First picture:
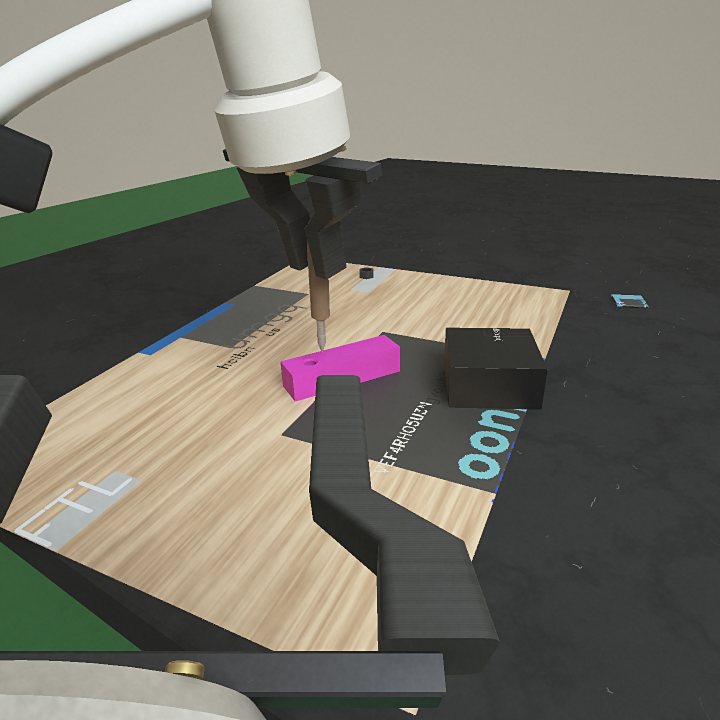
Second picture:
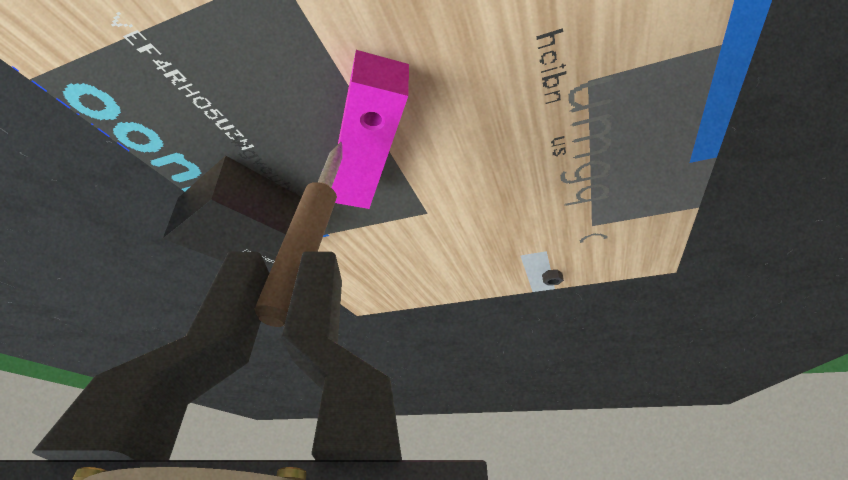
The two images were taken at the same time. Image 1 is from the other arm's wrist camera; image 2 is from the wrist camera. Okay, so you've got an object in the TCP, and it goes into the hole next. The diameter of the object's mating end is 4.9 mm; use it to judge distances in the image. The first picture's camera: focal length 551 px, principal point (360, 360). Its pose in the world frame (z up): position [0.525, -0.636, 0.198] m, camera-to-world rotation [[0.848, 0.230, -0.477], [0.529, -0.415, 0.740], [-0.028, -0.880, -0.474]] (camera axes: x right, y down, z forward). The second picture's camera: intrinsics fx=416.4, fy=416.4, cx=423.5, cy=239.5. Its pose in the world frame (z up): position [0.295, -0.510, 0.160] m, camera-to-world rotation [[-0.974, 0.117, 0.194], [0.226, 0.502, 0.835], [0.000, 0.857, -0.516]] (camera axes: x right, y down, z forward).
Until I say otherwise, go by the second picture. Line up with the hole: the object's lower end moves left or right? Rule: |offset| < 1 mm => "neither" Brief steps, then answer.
Tip at (341, 142), hole at (372, 121)
Gap along the axis ≈ 10.1 mm
Pushed straight in, it lands at (343, 123)
Its miss has a component of 28.1 px left
Scale that way ≈ 2.66 px/mm
Offset = 28.1 / 2.66 = 10.6 mm
Answer: right
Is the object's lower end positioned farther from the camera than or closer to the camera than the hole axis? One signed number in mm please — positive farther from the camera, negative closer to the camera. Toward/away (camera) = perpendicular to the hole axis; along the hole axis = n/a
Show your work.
The second picture: tip at (341, 142), hole at (372, 121)
The first picture: tip at (322, 352), hole at (310, 361)
Let g be the gap along the axis, d the offset away from the second picture's camera, and s the offset to the right in the second picture
s ≈ -10.6 mm
In the second picture it looks 9.0 mm out along the axis: 0.69 g + 0.73 d + 0.03 s = 9.0
In the first picture it looks 7.5 mm across the axis (right is positive): 0.9 d - 0.43 s = 7.5
Solving: g = 10.0 mm, d = 3.3 mm
Answer: 3.3
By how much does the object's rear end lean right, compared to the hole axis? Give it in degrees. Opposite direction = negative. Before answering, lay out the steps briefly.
Tip at (341, 142)
50 mm back along its center line: (298, 251)
If it were straight, that would be at (324, 261)
The difference has a component of 26.5 px left
At about 3.38 px/mm, that's 26.5 / 3.38 = 7.8 mm
Its rear end leans asin(7.8 / 50) = 9° that way, so its tip points right
Answer: -9
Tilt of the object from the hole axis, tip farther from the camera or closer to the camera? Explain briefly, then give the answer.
If it were straight, the object would be seen about 47° from end-on
It's seen about 44° from end-on
Its rear end leans 47 - 44 = 3° closer to the camera, so its tip points farther from the camera
Answer: farther
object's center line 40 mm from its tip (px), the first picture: (319, 293)
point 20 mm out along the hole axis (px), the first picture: (307, 332)
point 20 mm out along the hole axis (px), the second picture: (368, 160)
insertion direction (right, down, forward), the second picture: [0.00, -0.86, 0.52]
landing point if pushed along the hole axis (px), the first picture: (323, 367)
